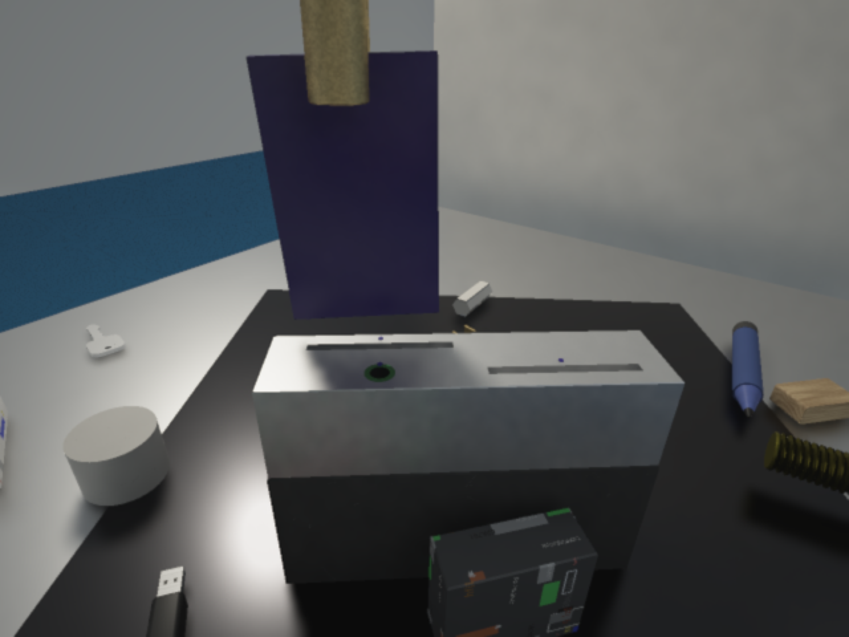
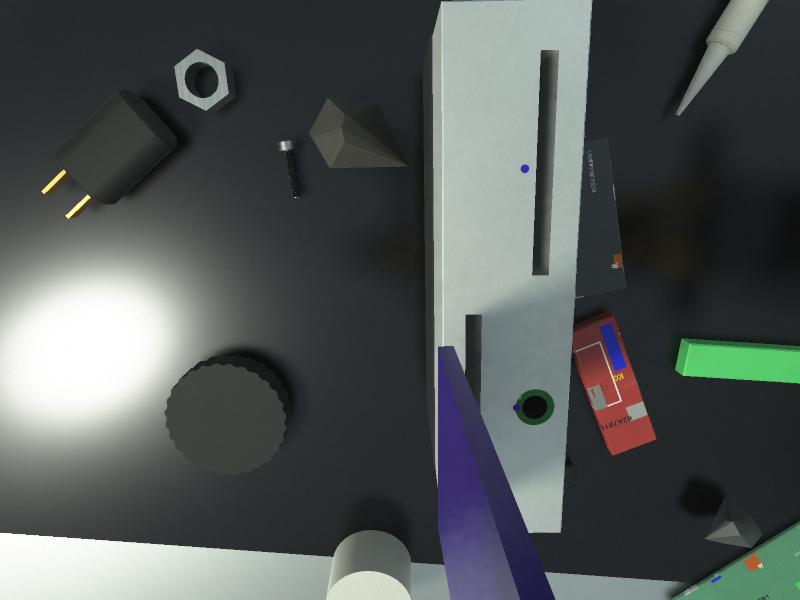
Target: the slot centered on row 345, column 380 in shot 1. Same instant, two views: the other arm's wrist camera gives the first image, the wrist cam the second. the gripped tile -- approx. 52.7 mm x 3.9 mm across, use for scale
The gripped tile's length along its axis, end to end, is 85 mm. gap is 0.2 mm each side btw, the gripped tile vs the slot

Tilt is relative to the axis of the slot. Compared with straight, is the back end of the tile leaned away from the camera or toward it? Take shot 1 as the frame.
Toward the camera
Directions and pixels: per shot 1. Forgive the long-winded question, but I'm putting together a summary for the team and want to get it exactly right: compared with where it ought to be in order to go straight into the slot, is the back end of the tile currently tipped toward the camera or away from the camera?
Toward
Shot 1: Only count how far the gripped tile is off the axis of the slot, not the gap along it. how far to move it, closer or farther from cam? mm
closer, 8 mm
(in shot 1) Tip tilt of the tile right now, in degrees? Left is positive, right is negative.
-2°
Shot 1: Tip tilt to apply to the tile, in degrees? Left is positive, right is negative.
+2°
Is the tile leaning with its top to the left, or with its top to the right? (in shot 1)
Top to the left
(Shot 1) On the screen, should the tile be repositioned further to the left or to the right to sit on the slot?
It should be repositioned further to the right.
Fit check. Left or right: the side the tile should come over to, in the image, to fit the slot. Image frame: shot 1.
Right
